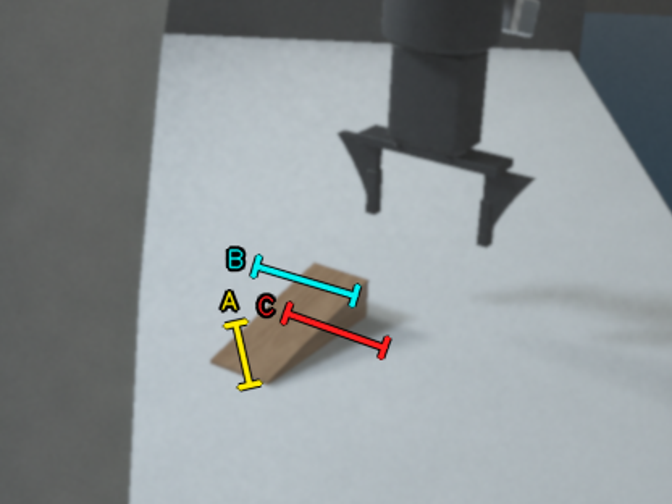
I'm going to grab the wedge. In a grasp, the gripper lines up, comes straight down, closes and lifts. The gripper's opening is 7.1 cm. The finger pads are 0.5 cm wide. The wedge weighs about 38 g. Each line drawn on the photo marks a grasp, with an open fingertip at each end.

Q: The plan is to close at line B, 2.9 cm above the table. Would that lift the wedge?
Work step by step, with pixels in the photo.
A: Open fingertips: [256, 266] and [354, 295]
Way in: clear.
Between the pads: nothing. They close 0.9 cm short of it.
Answer: No
